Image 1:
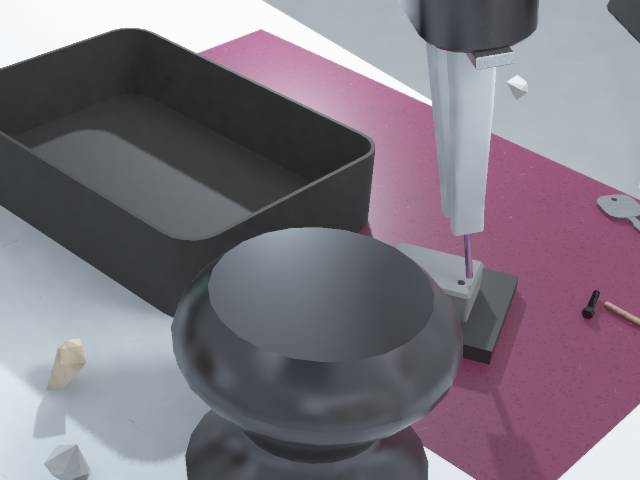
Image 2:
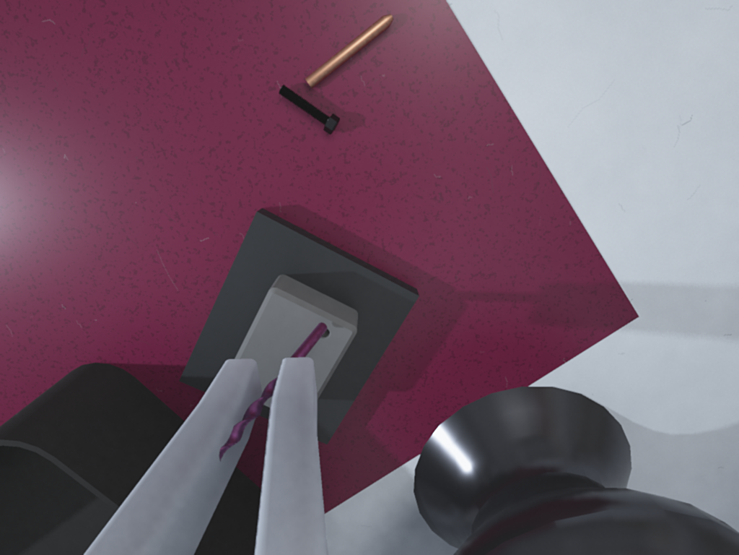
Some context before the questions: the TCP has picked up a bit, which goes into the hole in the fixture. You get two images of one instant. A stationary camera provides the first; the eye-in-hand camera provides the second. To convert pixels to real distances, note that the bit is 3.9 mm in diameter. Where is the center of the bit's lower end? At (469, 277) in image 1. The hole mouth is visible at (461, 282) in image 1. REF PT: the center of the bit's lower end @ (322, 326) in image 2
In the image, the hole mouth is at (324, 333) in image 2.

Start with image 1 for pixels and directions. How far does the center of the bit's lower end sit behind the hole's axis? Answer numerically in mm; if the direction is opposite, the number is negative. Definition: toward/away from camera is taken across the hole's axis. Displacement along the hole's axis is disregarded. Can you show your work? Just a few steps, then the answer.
Image 1: leading end at (469, 277), hole at (461, 282)
Image 2: leading end at (322, 326), hole at (324, 333)
Let g be the gap along the axis, d the offset away from image 1's camera, and s the offset to the right in image 1
s ≈ 4.0 mm
In image 1 it looks 3.3 mm out along the axis: 0.82 g + 0.57 d = 3.3
In image 2 it looks -1.1 mm across the axis (right is positive): -0.99 d + 0.12 s = -1.1
Solving: g = 2.9 mm, d = 1.6 mm
Answer: +1.6
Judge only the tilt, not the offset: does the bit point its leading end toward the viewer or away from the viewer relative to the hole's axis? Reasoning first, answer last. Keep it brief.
If it were straight, the bit would be seen about 55° from end-on
It's seen about 70° from end-on
Its tail end leans 70 - 55 = 15° away from the viewer, so its leading end points toward the viewer
Answer: toward
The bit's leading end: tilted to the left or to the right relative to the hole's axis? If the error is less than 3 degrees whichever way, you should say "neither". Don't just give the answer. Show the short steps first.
Leading end at (469, 277)
20 mm back along its center line: (467, 242)
If it were straight, that would be at (474, 247)
The difference has a component of 7.3 px to the left
At about 1.87 px/mm, that's 7.3 / 1.87 = 3.9 mm
Its tail end leans asin(3.9 / 20) = 11° that way, so its leading end points to the right
Answer: right
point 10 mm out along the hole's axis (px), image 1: (463, 267)
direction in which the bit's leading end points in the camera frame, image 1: [0.08, 0.95, 0.30]
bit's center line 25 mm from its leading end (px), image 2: (292, 364)
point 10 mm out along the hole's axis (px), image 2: (321, 345)
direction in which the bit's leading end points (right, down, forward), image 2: [0.28, -0.40, 0.87]
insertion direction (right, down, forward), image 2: [-0.02, -0.32, 0.95]
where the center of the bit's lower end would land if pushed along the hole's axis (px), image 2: (323, 323)
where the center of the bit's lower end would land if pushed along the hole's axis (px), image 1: (468, 282)
